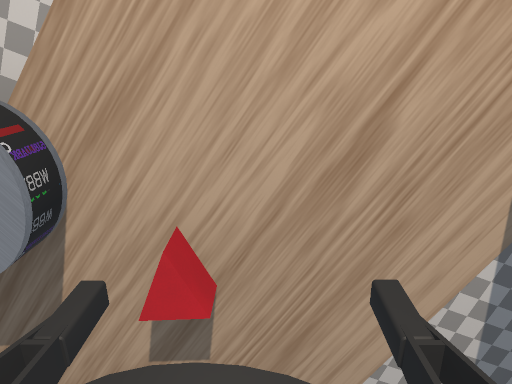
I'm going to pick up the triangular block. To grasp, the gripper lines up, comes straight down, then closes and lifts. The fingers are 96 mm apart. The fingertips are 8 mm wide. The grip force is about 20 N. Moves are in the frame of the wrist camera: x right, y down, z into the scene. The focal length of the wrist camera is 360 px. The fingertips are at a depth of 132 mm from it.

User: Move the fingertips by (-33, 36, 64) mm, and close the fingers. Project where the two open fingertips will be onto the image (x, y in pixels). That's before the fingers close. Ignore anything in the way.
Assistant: (96, 326) and (272, 326)

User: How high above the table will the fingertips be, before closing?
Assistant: 16 mm

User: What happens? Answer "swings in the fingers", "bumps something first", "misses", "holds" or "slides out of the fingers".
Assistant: misses

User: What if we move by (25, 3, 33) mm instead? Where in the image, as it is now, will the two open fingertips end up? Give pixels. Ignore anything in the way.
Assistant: (191, 279) and (402, 279)

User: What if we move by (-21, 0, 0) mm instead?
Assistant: (50, 292) and (311, 292)

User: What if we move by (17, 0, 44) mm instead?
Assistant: (178, 267) and (376, 266)

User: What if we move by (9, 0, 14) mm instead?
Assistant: (143, 283) and (380, 282)

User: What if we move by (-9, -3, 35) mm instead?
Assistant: (119, 265) and (326, 264)
